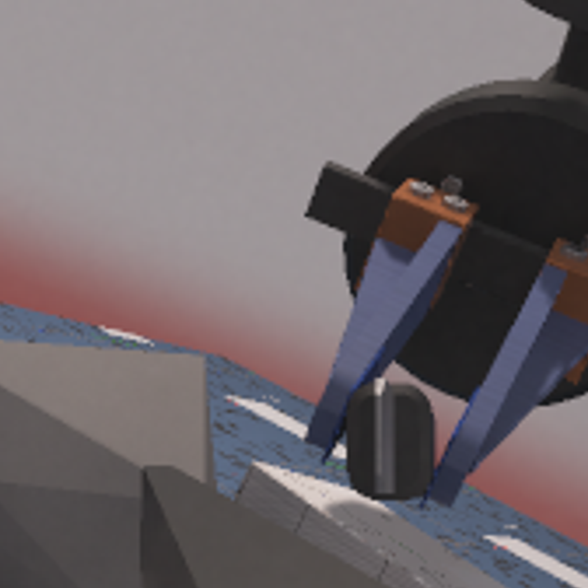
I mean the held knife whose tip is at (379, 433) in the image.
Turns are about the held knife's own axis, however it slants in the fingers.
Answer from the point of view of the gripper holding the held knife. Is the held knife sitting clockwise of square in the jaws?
yes

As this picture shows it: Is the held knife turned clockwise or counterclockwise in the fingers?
counterclockwise

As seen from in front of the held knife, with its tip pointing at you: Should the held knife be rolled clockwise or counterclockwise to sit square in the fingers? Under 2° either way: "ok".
clockwise

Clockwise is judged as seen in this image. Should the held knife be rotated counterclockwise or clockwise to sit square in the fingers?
clockwise
